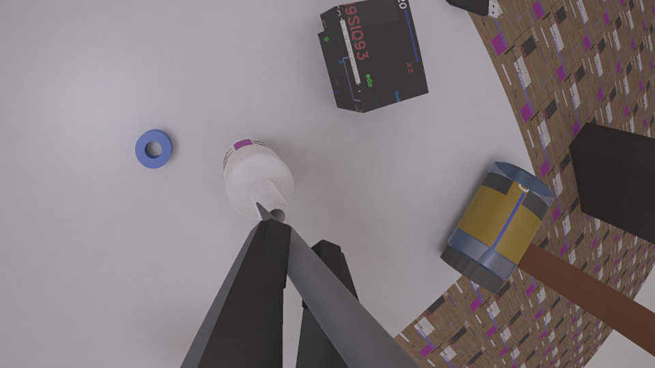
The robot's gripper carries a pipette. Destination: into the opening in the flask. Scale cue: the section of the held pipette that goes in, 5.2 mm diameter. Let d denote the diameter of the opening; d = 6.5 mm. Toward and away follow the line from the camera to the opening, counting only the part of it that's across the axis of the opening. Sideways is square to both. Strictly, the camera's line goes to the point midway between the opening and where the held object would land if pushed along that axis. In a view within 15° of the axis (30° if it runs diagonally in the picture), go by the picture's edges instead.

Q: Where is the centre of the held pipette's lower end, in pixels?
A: [257, 203]
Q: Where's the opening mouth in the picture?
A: [276, 217]
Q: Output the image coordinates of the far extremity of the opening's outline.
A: [280, 224]
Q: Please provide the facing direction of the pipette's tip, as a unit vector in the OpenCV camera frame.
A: [-0.39, -0.24, 0.89]
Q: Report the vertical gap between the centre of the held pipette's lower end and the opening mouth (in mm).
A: 3
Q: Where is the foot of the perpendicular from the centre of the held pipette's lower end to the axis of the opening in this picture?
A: [278, 219]
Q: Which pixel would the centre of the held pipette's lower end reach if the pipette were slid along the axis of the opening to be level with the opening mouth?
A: [256, 201]
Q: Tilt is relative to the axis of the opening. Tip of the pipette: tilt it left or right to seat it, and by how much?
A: Right by 4°
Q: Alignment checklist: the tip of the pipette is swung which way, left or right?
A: left
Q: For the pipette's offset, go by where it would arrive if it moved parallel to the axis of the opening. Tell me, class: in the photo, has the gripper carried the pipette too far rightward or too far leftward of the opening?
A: It has carried it too far leftward.
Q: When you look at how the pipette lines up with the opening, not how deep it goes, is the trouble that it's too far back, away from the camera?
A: No
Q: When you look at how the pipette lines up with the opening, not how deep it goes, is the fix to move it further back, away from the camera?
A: Yes
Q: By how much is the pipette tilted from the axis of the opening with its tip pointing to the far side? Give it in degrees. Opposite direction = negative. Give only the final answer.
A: 1
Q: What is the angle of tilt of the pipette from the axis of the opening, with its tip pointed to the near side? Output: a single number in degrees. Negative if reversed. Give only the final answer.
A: -1
